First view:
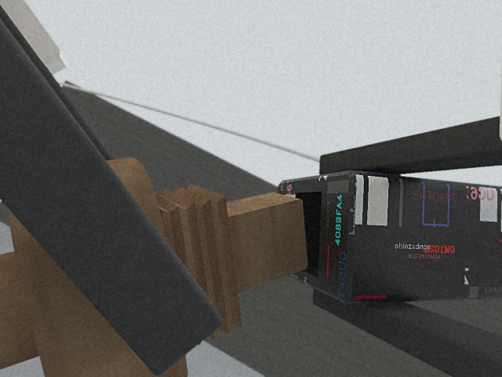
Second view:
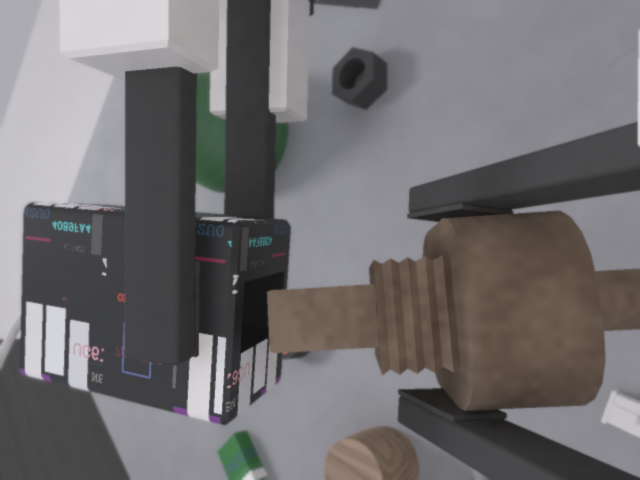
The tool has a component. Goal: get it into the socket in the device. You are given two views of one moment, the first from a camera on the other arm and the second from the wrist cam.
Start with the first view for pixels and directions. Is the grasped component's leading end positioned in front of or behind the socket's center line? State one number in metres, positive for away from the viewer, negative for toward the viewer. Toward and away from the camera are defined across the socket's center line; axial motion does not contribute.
0.0020
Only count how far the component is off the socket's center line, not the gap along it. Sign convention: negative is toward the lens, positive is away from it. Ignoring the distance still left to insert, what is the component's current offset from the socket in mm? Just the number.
2.0
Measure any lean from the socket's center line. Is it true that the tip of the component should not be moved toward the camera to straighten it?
No
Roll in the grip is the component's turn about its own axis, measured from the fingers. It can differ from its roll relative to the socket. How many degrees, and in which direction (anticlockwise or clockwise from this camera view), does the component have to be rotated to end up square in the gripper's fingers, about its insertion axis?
2°, anticlockwise
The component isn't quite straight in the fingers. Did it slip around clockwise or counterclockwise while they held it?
It slipped around clockwise, 2 degrees.
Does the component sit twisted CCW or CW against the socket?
It sits twisted 10° CW.
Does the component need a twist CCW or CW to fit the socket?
It needs a 10° twist CCW.
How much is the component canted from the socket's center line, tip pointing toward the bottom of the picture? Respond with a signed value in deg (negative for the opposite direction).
-16
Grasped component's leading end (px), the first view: [291, 228]
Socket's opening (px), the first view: [305, 231]
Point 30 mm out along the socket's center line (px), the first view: [207, 227]
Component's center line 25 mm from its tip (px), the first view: [216, 249]
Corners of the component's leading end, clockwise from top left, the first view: [276, 193], [302, 200], [307, 265], [282, 252]
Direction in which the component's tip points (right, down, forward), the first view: [0.88, -0.19, 0.44]
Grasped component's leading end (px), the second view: [275, 319]
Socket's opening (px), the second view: [264, 308]
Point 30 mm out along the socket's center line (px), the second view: [376, 326]
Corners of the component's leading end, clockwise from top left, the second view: [267, 292], [280, 292], [282, 342], [269, 351]
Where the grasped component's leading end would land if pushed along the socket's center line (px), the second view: [262, 317]
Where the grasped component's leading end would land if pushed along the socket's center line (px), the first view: [302, 228]
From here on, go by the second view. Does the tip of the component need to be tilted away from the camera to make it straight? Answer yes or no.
yes
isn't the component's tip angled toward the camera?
yes
